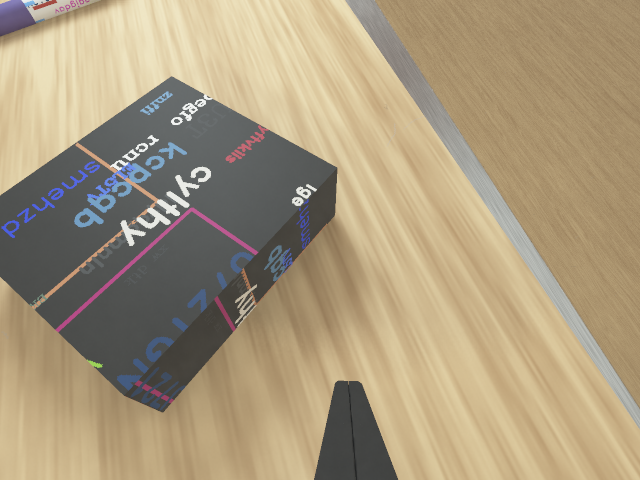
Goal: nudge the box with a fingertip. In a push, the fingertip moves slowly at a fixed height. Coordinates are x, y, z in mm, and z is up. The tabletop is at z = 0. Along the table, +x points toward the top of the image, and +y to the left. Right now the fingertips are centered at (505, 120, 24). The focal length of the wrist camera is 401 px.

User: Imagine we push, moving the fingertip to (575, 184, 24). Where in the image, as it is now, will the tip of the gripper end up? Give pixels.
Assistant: (188, 209)

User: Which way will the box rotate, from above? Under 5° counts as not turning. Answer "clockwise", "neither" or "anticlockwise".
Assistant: anticlockwise
